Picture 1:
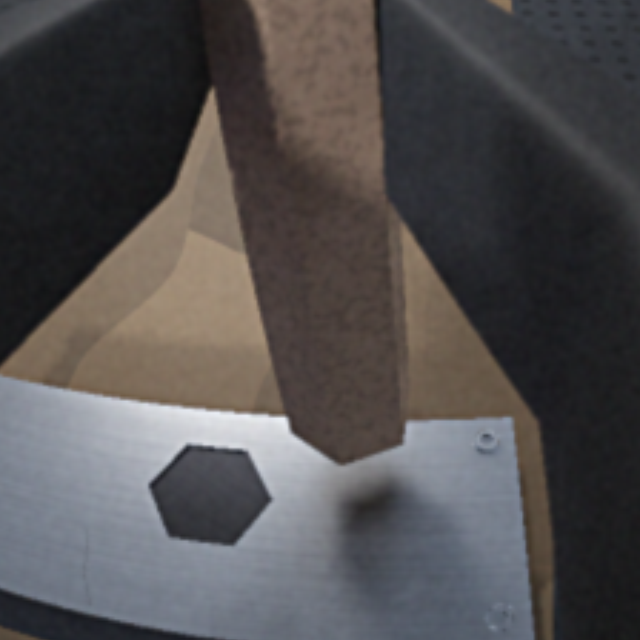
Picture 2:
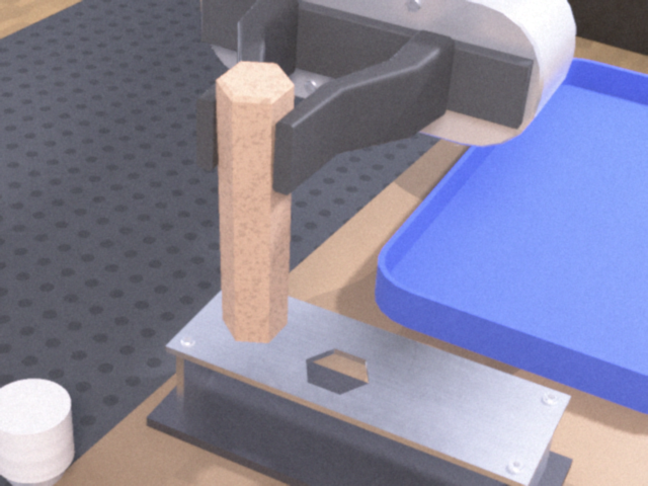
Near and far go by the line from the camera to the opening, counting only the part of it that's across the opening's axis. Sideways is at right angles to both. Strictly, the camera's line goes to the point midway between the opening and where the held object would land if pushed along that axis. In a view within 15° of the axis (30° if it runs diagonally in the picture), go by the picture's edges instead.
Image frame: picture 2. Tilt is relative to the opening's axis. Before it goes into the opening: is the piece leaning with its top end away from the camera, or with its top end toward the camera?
toward
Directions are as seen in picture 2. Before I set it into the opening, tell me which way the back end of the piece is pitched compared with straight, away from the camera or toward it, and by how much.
Toward the camera by 8°
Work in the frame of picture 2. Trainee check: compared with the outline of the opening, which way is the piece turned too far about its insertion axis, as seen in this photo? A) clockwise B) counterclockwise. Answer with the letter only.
B
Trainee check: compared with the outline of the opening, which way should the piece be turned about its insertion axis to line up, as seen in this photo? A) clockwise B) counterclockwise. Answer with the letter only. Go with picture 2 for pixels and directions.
A
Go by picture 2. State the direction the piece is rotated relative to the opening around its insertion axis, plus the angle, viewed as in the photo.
counterclockwise, 24°
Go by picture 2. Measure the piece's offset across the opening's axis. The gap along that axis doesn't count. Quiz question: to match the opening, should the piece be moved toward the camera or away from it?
Toward it
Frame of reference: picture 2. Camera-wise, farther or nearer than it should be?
Farther
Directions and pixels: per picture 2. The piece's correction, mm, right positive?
28.7 mm
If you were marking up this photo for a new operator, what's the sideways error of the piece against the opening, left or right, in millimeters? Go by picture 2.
Left, 28.7 mm
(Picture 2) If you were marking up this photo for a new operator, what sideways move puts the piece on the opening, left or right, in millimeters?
Right, 28.7 mm
